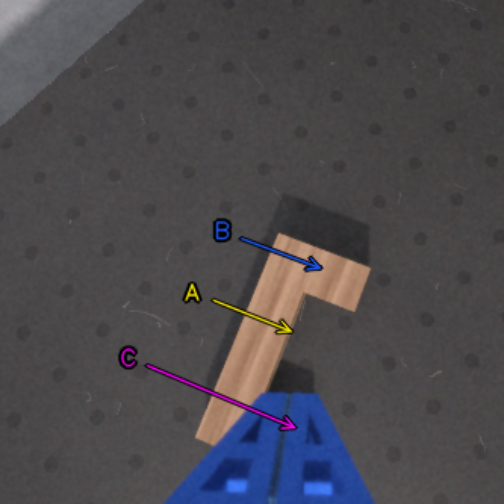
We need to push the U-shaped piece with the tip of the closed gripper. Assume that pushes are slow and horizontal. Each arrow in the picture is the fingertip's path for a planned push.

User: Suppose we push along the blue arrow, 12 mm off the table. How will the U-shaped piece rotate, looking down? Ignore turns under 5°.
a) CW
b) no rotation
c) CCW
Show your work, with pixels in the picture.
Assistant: The push goes from (241, 238) to (319, 267).
In the picture, it goes mostly right.
The center of mass is at (278, 344).
The push's line passes above the center of mass.
Pushing right, above the center of mass, turns it clockwise.
Answer: a
